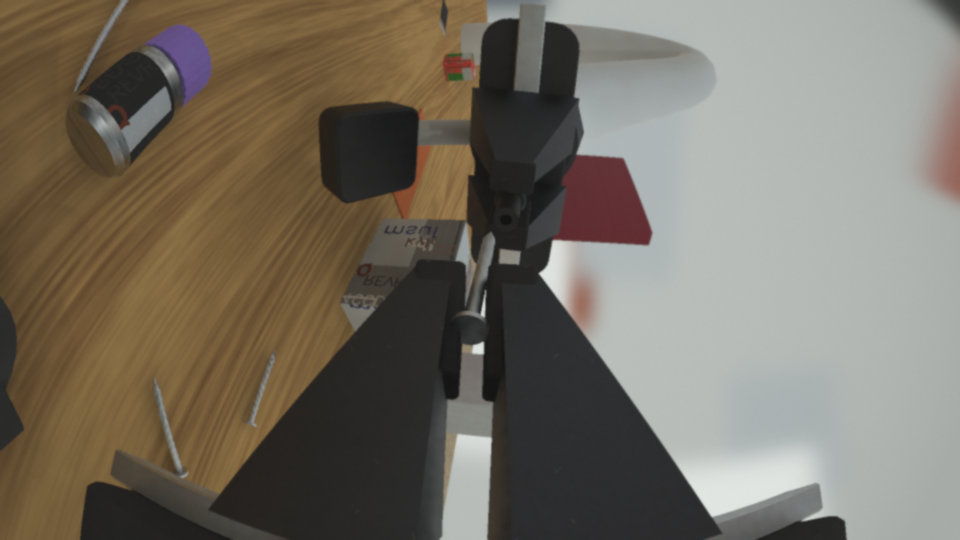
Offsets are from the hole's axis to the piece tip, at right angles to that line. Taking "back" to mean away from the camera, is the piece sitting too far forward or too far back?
too far forward
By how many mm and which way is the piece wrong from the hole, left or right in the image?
2.9 mm left
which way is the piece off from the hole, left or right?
left
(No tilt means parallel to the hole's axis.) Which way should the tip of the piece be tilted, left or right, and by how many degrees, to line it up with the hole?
Right, 1.6 degrees
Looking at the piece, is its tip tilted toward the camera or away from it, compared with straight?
away
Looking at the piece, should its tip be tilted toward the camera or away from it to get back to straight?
toward
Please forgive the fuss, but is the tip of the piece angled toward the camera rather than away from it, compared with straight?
No
